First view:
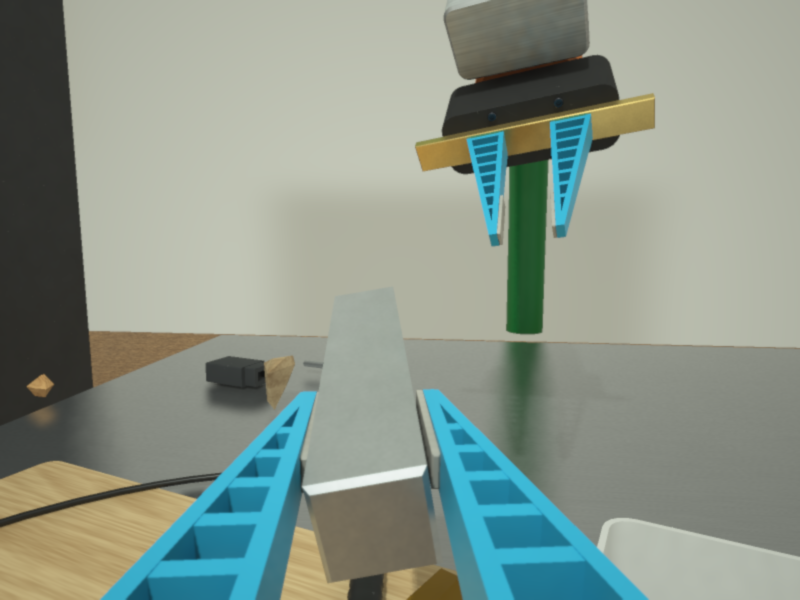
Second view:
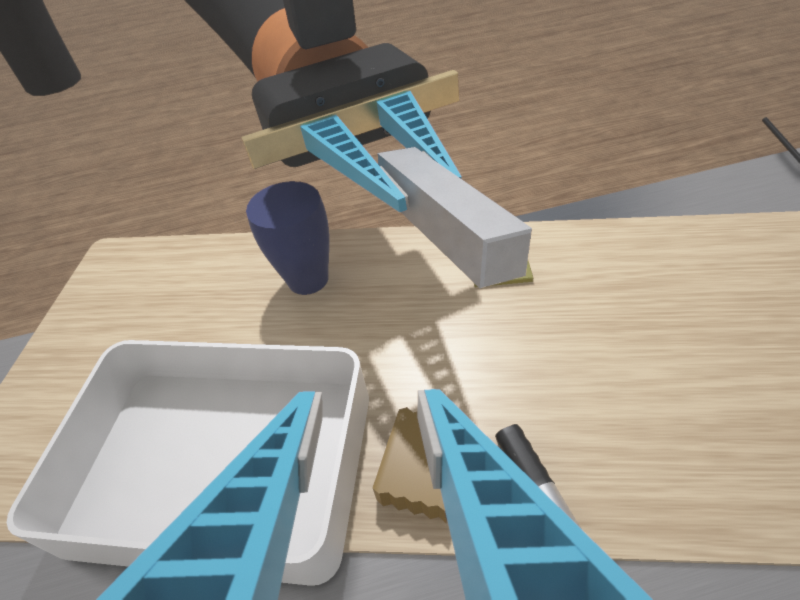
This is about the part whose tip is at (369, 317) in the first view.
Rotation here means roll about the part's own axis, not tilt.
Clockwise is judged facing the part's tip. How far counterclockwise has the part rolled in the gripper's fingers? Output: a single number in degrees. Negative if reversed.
-10
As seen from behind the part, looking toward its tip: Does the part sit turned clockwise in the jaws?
no
